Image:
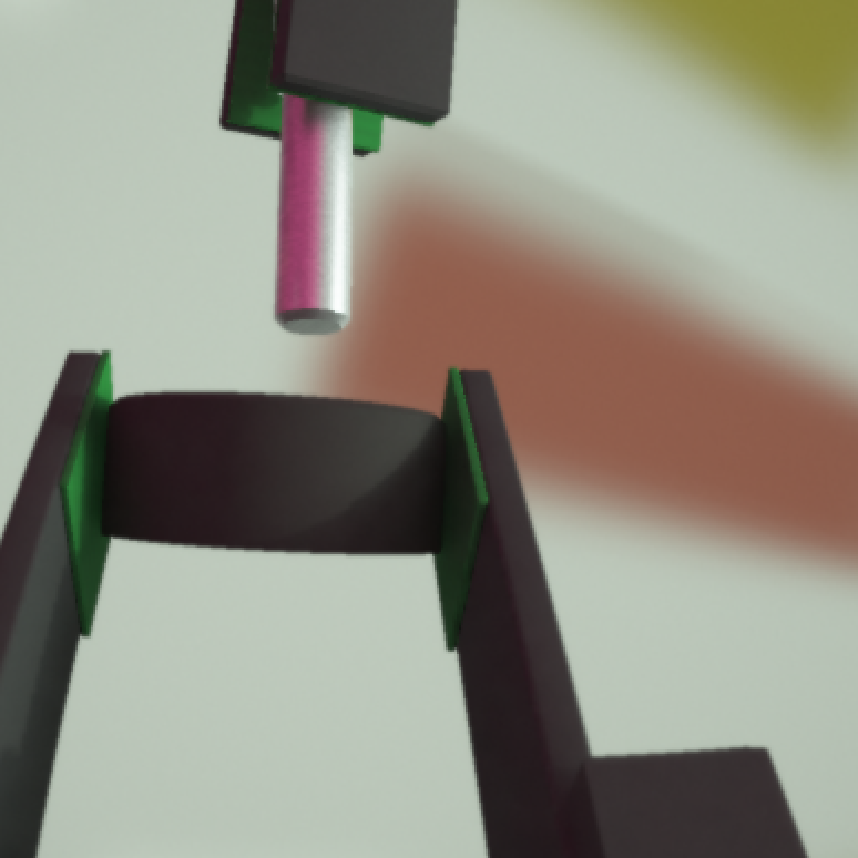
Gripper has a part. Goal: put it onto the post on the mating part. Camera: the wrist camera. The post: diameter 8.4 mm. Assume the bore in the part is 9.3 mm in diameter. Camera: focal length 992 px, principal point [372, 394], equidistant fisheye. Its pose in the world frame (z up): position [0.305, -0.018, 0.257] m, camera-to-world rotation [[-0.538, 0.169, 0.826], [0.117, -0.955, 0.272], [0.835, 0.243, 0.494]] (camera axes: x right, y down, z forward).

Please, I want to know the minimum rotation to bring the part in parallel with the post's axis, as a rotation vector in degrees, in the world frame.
[1, -1, -5]
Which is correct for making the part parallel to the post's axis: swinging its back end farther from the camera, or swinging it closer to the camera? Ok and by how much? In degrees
closer, 5°
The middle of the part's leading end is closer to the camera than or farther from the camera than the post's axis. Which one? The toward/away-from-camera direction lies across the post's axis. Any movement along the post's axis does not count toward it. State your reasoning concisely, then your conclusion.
Leading end at [277, 411], post at [312, 327]
Gap along the axis ≈ 8.5 mm
Pushed straight on, it lands at [279, 337]
Its miss has a component of 11.0 px farther from the camera
Scale that way ≈ 2.37 px/mm
Offset = 11.0 / 2.37 = 4.6 mm
=> farther
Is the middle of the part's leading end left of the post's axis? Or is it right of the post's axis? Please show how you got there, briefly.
Leading end at [277, 411], post at [312, 327]
Gap along the axis ≈ 8.5 mm
Pushed straight on, it lands at [279, 337]
Its miss has a component of 32.0 px left
Scale that way ≈ 9.0 px/mm
Offset = 32.0 / 9.0 = 3.6 mm
=> left
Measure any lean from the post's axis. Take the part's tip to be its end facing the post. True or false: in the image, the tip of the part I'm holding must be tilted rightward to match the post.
False
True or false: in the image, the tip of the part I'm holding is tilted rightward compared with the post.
True
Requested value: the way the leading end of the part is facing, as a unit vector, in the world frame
[-0.10, 0.98, -0.15]
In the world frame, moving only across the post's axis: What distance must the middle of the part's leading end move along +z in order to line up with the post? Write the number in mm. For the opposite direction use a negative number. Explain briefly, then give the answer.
Move right ≈ 3.6 mm, along [-0.47, 0.12, 0.88]
Move farther from the camera ≈ -4.7 mm, along [0.88, 0.06, 0.46]
z: 3.6 × 0.88 + -4.7 × 0.46 = 1.0 mm
=> 1.0
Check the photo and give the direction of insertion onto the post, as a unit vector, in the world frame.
[0.00, 0.99, -0.13]
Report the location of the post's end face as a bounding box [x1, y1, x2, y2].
[282, 319, 341, 335]
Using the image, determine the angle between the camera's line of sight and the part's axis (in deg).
85°
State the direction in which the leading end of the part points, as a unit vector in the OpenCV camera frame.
[0.05, -0.99, 0.12]
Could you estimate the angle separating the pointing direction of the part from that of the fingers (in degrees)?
50°
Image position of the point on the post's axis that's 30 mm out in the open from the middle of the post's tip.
[308, 606]
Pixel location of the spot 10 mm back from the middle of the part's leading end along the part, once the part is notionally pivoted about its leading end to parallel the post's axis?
[276, 501]
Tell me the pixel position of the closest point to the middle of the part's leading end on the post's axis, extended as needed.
[310, 404]
